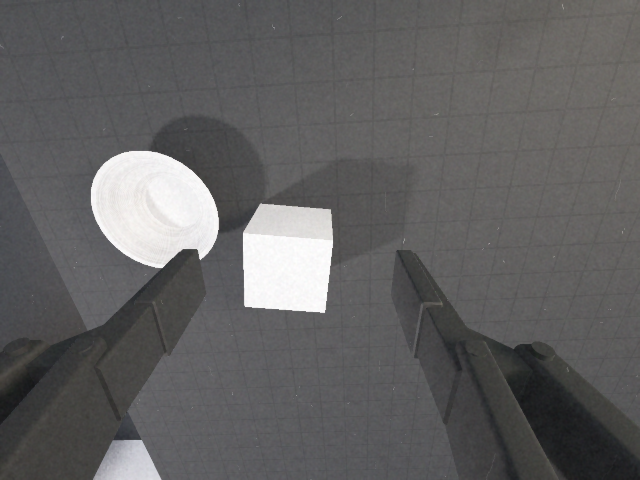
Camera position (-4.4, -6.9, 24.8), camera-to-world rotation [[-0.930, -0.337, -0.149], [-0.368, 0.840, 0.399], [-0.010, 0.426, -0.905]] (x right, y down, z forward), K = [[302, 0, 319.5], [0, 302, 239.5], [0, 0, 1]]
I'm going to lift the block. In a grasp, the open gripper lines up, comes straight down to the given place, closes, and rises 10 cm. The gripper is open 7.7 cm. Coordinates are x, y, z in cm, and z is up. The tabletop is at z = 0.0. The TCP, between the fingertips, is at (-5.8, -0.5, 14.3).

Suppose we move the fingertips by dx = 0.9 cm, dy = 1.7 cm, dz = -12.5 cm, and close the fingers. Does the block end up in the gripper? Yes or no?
No

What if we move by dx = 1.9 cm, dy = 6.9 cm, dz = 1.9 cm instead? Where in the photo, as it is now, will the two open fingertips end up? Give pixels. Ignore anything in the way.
(108, 409) and (287, 410)

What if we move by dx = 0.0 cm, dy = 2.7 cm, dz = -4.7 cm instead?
(222, 266) and (354, 267)
